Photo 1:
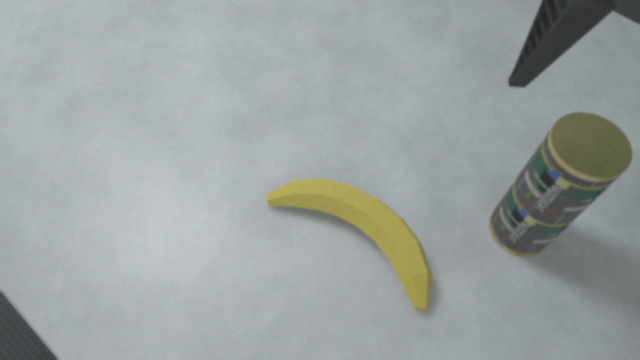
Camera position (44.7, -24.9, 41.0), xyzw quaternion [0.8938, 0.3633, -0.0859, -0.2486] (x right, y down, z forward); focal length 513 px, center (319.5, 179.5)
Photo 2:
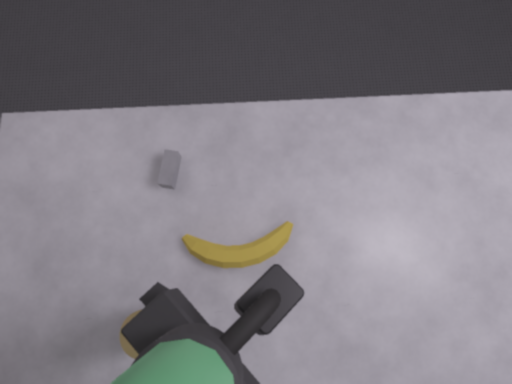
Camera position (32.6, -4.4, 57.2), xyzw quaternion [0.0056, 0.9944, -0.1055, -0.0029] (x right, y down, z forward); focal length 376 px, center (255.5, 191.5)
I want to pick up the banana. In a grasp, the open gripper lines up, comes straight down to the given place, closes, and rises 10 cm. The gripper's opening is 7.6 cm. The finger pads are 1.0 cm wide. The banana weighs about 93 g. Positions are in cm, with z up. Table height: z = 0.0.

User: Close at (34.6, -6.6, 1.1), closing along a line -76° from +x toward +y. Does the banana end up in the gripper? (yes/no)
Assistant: yes
